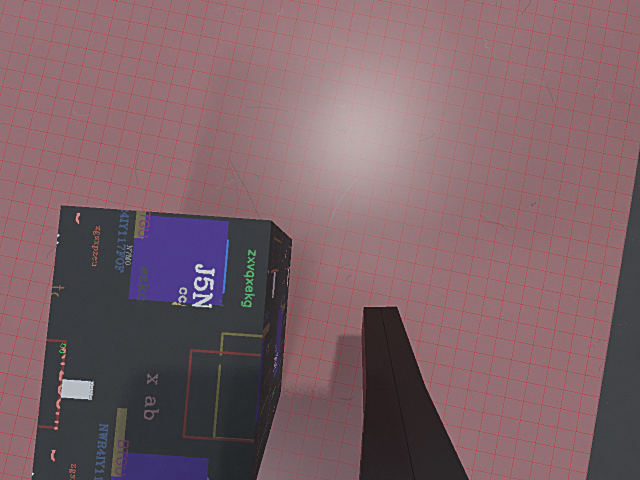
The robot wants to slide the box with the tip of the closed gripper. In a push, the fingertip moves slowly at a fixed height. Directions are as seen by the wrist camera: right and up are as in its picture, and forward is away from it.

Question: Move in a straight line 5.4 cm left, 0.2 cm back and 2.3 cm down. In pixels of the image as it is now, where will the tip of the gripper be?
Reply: [218, 386]

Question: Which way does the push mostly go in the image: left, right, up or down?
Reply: left

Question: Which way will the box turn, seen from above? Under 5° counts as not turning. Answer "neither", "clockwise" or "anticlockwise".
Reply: clockwise

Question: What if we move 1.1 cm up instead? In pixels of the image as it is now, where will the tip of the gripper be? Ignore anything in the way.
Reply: [378, 286]

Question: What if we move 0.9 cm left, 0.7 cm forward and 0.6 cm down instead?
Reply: [349, 330]
